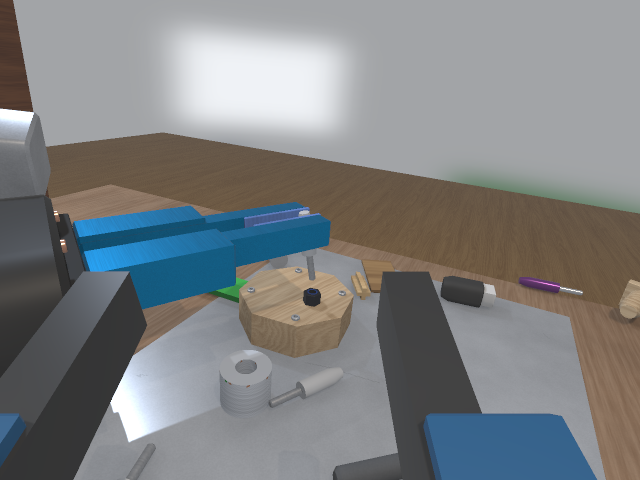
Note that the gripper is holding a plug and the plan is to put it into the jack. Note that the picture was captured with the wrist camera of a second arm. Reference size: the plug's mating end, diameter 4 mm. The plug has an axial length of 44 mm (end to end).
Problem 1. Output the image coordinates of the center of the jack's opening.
(312, 291)
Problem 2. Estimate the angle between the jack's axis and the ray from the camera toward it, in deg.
60
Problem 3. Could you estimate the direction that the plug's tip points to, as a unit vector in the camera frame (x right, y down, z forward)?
[0.10, 0.91, 0.40]
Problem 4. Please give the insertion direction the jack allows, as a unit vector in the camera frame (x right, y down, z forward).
[-0.08, 0.92, 0.38]
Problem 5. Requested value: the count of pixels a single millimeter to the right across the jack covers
1.6
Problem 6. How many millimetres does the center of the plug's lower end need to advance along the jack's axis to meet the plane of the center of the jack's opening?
9.0 mm
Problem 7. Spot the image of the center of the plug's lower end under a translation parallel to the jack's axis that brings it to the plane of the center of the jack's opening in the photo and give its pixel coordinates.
(311, 292)
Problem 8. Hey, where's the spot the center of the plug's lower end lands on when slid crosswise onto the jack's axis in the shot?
(313, 279)
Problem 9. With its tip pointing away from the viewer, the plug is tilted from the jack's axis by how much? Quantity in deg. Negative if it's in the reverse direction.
+2
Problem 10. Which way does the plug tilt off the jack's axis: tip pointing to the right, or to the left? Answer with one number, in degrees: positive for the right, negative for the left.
+11
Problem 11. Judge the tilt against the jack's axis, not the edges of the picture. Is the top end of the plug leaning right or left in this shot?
Left.
